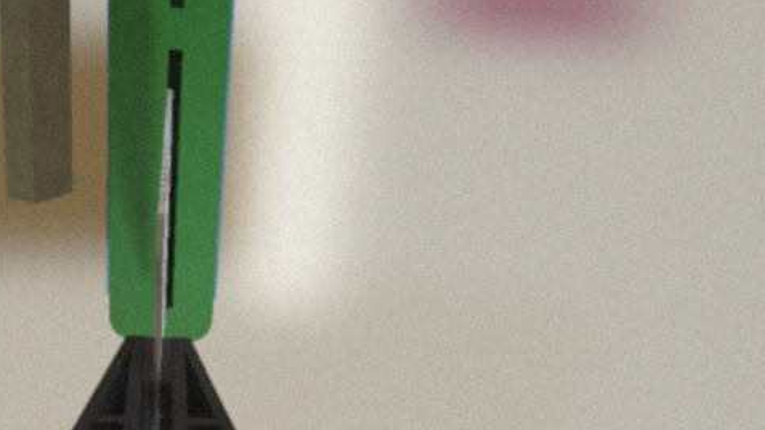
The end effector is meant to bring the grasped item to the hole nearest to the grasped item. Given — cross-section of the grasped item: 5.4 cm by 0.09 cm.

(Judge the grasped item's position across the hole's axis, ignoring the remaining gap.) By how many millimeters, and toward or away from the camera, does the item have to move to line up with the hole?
6.0 mm toward the camera.
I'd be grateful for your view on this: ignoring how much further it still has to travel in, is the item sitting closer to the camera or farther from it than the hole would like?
farther
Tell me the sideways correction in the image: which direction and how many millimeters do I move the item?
Right, 0.9 mm
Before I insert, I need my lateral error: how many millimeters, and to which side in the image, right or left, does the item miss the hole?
0.9 mm, left
